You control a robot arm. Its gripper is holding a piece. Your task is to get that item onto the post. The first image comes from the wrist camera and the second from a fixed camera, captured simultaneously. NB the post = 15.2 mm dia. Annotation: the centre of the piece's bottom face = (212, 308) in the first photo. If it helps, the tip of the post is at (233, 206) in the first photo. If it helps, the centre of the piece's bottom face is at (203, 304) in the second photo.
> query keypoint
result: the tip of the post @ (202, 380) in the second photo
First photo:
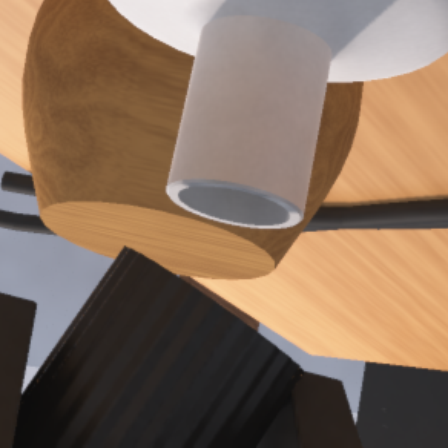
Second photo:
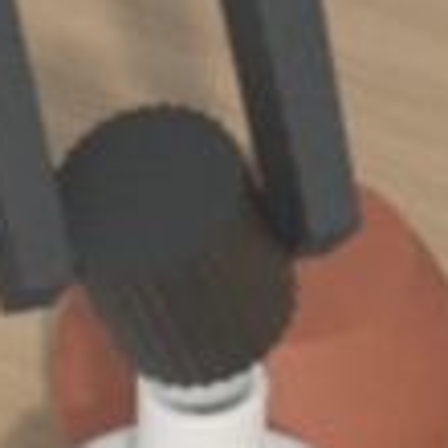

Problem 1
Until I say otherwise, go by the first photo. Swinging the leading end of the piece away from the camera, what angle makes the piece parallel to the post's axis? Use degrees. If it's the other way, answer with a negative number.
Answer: +8
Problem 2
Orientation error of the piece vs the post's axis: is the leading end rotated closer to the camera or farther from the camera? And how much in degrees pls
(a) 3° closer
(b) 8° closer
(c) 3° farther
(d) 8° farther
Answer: b
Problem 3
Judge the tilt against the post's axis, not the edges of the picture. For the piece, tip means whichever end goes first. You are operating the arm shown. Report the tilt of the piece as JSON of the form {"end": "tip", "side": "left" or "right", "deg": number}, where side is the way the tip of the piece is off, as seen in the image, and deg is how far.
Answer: {"end": "tip", "side": "right", "deg": 23}
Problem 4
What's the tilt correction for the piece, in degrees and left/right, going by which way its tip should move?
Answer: 23° left
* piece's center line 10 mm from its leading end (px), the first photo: (159, 387)
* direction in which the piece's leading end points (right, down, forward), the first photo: [0.58, -0.80, 0.16]
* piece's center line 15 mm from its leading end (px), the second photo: (168, 235)
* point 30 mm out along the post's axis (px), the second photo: (207, 179)
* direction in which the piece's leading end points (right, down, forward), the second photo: [0.30, 0.46, 0.84]
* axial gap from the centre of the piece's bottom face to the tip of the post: 11.6 mm
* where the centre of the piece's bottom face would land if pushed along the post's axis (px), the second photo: (201, 379)
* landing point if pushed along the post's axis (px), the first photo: (233, 205)
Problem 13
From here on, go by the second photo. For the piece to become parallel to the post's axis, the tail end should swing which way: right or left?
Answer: right
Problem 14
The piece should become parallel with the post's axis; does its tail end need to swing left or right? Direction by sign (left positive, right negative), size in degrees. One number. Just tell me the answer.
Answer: -16
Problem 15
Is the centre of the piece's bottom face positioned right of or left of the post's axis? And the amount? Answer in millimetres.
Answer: 0.1 mm left
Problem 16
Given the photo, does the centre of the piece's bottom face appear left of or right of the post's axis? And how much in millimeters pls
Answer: 0.1 mm left
